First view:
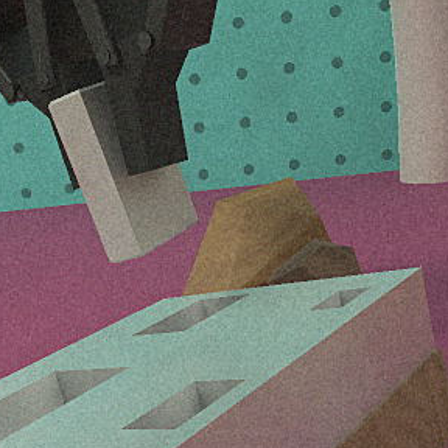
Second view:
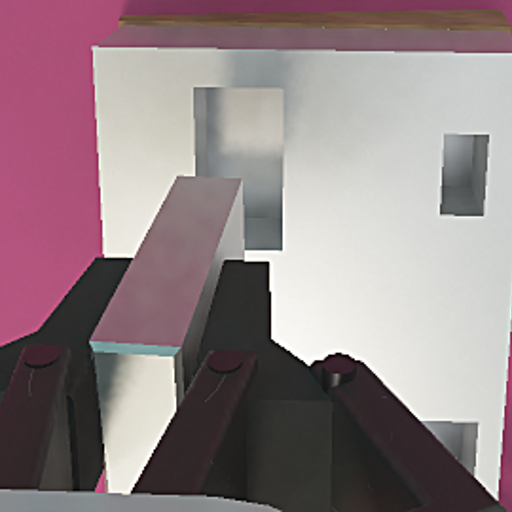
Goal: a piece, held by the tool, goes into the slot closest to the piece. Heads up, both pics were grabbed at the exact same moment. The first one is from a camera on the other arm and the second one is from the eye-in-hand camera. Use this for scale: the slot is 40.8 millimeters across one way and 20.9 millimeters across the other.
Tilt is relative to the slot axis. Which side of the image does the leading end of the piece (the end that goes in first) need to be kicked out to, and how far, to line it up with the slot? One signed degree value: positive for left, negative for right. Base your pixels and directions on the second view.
1.6°
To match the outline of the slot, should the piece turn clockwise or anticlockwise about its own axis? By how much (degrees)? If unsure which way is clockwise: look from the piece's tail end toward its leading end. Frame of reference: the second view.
0.0 degrees
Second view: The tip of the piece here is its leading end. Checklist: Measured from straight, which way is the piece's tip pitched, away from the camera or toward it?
The tip is pitched 6.7° toward the camera.
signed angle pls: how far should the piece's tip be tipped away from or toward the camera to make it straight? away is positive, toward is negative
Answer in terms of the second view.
+6.7°
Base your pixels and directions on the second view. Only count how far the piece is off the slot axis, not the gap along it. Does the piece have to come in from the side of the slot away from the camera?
Yes
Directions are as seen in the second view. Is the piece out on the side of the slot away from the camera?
Yes
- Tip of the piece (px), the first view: (156, 242)
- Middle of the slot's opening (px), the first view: (192, 314)
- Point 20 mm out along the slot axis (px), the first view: (177, 255)
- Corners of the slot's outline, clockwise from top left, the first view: (130, 336), (200, 299), (250, 293), (183, 331)
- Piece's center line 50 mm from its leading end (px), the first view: (97, 86)
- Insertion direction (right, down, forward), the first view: [0.25, 0.94, 0.25]
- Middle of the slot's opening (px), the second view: (239, 170)
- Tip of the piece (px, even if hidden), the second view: (213, 246)
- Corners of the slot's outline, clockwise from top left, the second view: (193, 87), (283, 88), (282, 250), (197, 248)
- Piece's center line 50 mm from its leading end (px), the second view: (142, 439)
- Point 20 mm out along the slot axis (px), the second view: (227, 206)
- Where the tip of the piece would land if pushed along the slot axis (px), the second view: (230, 195)
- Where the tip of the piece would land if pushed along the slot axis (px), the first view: (176, 320)
